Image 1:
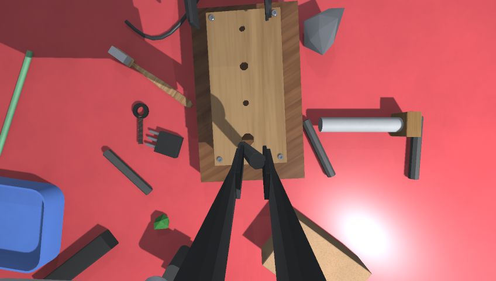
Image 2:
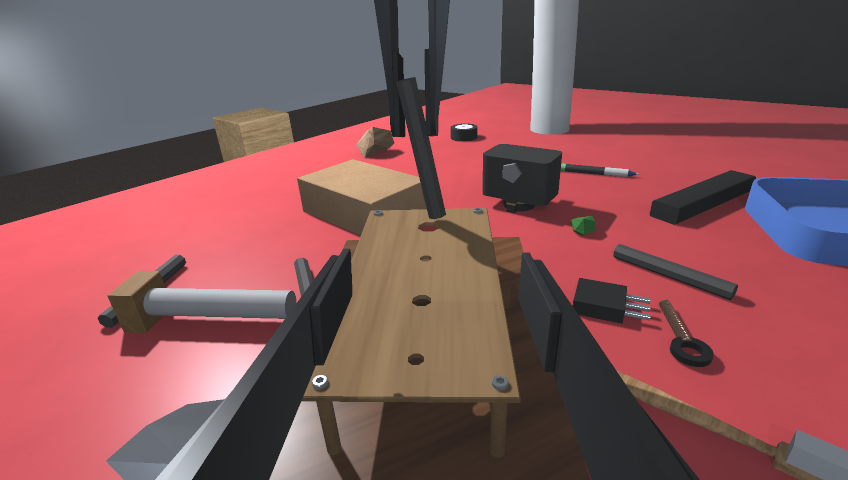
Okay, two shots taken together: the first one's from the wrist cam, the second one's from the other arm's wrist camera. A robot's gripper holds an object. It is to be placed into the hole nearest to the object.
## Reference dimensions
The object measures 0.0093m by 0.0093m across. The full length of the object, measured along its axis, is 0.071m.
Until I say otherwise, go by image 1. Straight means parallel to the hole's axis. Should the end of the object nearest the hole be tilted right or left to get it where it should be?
right

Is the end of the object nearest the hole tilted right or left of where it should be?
left

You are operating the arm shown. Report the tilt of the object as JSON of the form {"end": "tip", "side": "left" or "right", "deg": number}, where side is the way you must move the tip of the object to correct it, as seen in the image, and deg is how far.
{"end": "tip", "side": "right", "deg": 10}

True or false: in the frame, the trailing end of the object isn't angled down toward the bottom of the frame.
False

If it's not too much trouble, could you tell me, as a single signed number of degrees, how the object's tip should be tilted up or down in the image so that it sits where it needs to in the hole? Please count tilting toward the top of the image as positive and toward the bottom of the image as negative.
-2°

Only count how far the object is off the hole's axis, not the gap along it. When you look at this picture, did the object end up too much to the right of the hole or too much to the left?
left

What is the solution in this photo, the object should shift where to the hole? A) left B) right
B

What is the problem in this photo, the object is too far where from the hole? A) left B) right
A

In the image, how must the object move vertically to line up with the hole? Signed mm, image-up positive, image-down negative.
+6 mm

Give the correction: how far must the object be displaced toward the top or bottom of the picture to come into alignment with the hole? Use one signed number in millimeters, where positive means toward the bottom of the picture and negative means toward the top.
-6 mm
